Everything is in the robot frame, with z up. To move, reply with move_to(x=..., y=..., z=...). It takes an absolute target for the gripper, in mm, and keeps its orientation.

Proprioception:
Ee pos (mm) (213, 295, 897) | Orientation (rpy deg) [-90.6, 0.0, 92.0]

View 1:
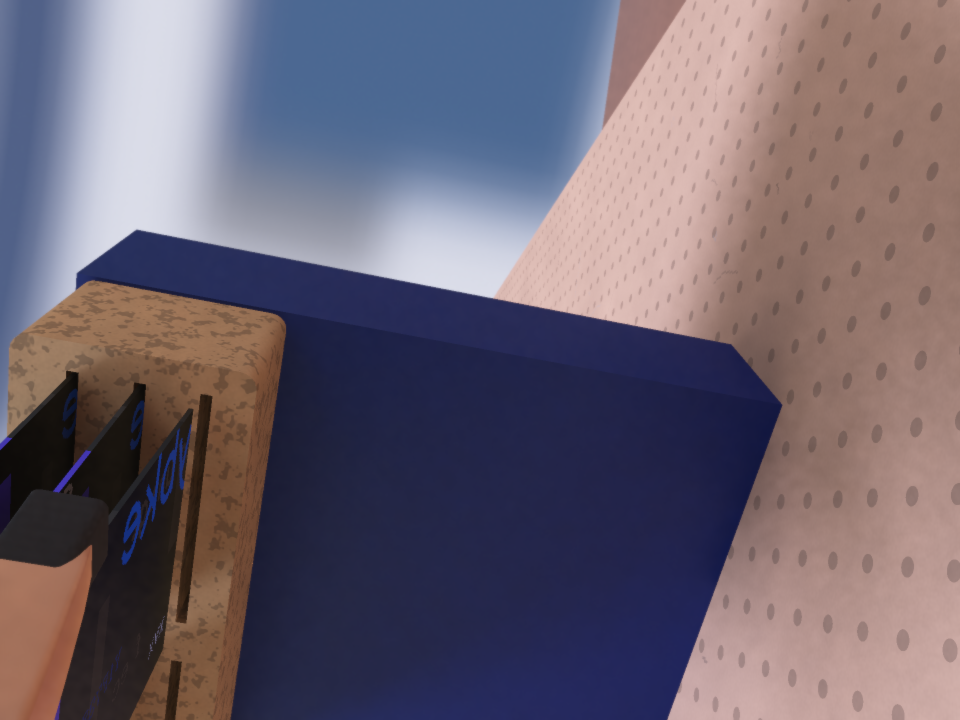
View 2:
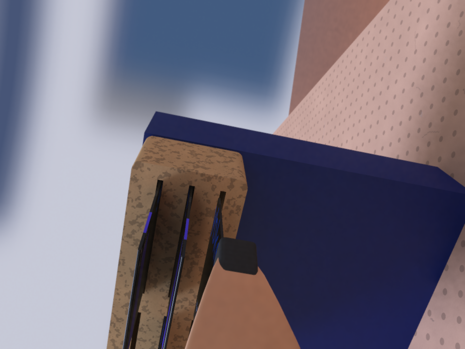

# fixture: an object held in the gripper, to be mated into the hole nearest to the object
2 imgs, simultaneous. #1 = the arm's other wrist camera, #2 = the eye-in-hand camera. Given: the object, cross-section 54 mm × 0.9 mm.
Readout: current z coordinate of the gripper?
897 mm
